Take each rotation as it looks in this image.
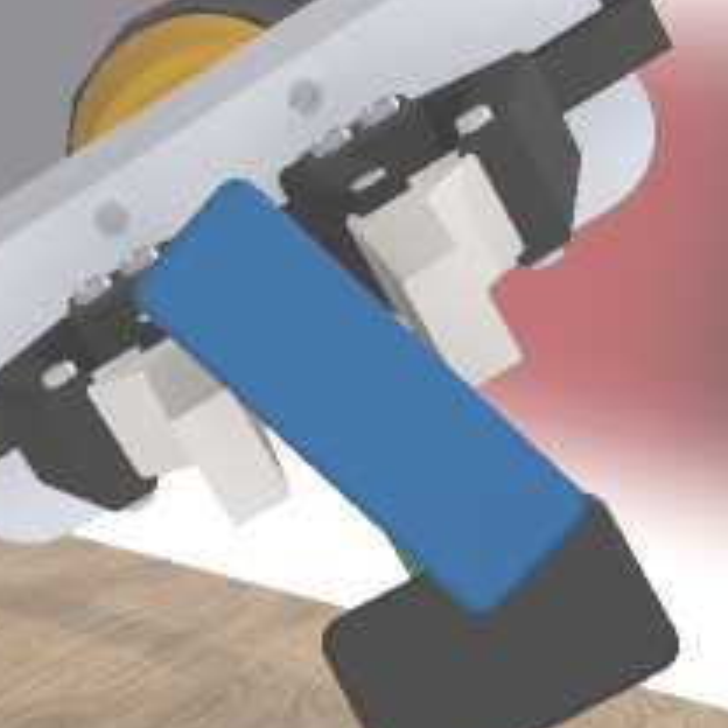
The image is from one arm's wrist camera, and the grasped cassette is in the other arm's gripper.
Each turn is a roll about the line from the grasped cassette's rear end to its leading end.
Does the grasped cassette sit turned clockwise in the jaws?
no
